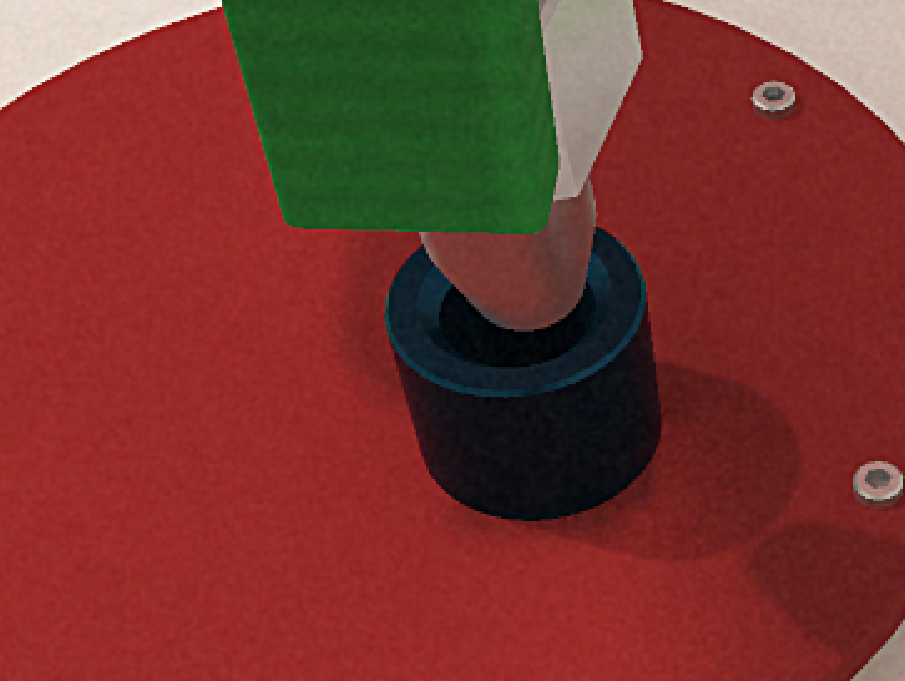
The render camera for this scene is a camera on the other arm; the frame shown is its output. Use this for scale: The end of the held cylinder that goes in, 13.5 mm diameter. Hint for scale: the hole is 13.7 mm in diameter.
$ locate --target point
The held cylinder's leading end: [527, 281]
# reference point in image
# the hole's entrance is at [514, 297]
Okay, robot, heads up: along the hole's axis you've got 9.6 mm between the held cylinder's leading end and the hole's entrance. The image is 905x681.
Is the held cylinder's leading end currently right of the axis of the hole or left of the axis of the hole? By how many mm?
Right, 1 mm
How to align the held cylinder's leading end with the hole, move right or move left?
Left
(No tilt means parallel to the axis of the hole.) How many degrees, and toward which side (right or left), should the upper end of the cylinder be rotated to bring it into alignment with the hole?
4° to the right
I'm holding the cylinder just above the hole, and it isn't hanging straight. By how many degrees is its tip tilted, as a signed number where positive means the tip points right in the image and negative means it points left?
4°
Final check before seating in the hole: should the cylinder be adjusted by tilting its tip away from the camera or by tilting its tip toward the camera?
It should be adjusted by tilting its tip 11° toward the camera.
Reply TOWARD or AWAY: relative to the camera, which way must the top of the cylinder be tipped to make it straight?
AWAY
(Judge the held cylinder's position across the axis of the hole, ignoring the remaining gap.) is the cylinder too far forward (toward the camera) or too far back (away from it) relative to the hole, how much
too far forward, 9 mm
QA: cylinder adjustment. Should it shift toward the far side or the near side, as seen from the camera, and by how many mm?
Far side, 9 mm
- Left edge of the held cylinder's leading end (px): [470, 293]
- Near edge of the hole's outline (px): [525, 353]
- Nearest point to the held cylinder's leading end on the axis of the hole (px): [497, 210]
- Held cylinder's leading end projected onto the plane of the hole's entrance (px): [544, 366]
